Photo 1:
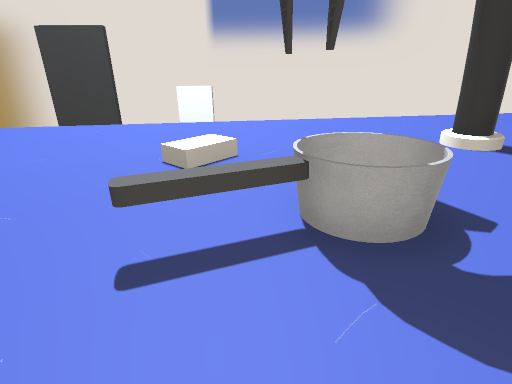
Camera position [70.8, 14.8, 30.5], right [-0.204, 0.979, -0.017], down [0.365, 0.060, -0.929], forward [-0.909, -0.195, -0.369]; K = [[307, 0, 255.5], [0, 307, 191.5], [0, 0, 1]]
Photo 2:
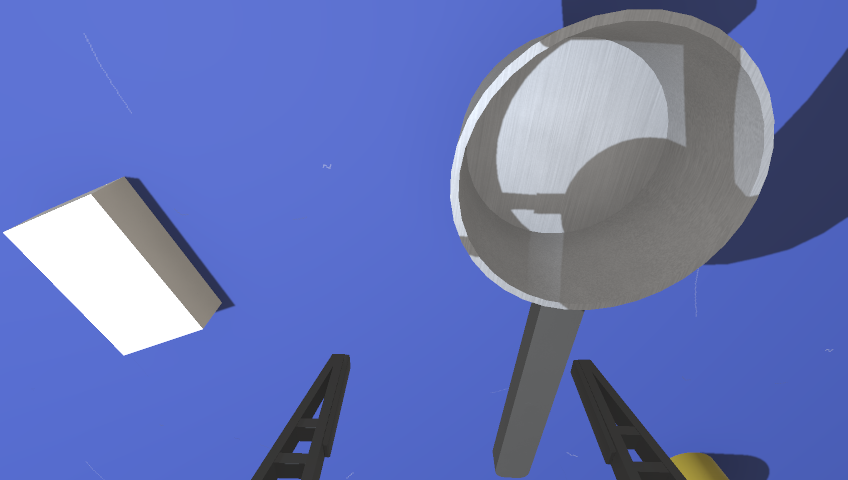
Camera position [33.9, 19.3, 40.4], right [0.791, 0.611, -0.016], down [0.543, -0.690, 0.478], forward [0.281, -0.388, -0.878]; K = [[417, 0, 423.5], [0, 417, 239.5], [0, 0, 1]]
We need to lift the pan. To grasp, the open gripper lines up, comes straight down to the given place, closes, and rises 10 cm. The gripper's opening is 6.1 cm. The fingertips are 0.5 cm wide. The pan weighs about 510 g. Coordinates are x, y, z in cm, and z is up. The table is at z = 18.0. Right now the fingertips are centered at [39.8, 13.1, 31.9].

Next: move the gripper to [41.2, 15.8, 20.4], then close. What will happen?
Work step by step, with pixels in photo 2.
Open fingertips: [441, 176] and [563, 178]
Their height above the table: 2.4 cm
Way in: clear.
The fingers overlap it by 3.7 cm from their tips.
Width at the pads: 0.7 cm
Once gripped, the pads press on it about 15° from head-on.
Weight: about 510 g
Center of mass: [571, 178], 5.7 cm horizontally from the middle of where it's gripped
That's more twist than the pads can resist.
Answer: It swings in the fingers, since they grip too far from its center of mass.

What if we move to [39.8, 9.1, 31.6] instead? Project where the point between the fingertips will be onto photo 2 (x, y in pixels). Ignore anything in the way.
[379, 428]

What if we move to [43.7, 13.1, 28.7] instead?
[535, 346]

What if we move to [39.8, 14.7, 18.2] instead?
[464, 161]

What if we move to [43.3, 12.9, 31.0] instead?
[538, 396]

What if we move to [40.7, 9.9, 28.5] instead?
[420, 357]

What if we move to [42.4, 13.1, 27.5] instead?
[505, 309]

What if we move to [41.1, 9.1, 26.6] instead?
[415, 339]

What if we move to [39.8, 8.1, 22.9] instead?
[386, 290]
